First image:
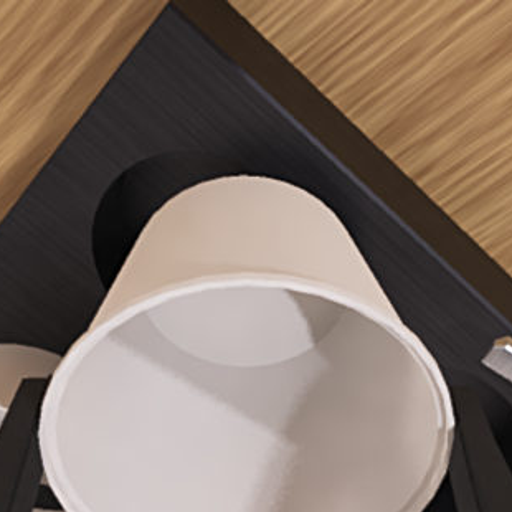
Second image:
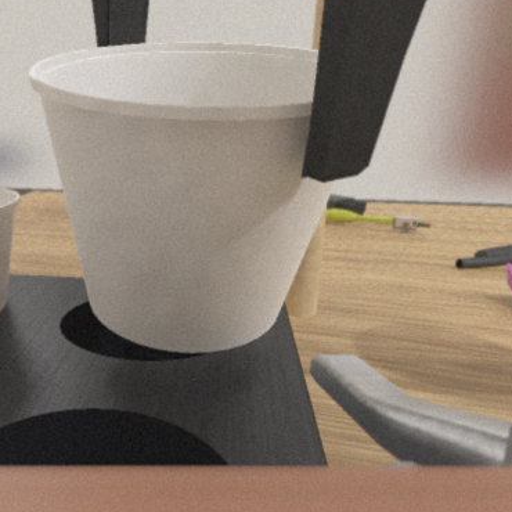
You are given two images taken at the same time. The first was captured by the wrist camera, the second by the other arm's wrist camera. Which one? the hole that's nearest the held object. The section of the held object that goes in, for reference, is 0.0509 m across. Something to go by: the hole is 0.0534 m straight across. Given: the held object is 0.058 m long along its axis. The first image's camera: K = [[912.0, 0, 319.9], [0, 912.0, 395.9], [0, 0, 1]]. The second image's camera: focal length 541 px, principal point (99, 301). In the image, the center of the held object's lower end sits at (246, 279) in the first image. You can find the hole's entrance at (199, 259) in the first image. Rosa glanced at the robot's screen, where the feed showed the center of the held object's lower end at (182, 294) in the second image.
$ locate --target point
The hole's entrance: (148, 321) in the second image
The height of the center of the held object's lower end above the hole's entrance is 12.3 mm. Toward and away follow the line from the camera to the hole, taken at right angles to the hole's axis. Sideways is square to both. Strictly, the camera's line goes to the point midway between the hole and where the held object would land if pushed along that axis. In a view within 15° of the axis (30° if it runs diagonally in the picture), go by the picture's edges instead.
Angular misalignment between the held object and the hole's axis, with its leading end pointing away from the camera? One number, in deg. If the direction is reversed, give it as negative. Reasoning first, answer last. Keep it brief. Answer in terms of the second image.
If it were straight, the held object would be seen about 71° from end-on
It's seen about 58° from end-on
Its rear end leans 71 - 58 = 13° nearer to the camera, so its leading end points further from the camera
So: 13

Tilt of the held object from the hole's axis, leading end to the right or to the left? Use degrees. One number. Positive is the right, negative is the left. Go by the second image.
-2

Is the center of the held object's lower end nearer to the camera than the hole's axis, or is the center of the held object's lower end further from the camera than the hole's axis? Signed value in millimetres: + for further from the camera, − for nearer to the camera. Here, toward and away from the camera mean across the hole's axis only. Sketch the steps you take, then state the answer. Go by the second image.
The second image: leading end at (182, 294), hole at (148, 321)
The first image: leading end at (246, 279), hole at (199, 259)
Let g be the gap along the axis, d the offset away from the second image's camera, and s the offset to the right in the second image
s ≈ 9.5 mm
In the second image it looks 7.4 mm out along the axis: 0.93 g + 0.38 d - 0.01 s = 7.4
In the first image it looks 11.3 mm across the axis (right is positive): -0.99 d + 0.12 s = 11.3
Solving: g = 12.3 mm, d = -10.3 mm
So: -10.3
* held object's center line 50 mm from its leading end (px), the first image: (249, 424)
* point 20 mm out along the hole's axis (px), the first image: (178, 297)
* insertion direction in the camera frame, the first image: [0.12, -0.55, 0.82]
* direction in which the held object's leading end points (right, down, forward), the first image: [-0.08, -0.64, 0.77]
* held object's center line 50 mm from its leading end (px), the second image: (197, 104)
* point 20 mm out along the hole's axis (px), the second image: (148, 257)
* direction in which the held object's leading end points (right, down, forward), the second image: [0.02, 0.84, 0.54]
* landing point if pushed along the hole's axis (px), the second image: (181, 336)
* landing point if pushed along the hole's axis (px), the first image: (255, 256)

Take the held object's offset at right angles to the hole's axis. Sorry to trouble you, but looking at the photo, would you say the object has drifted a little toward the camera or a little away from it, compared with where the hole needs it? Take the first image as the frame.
toward

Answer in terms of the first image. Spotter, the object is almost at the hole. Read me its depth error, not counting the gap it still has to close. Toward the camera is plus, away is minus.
+7.6 mm
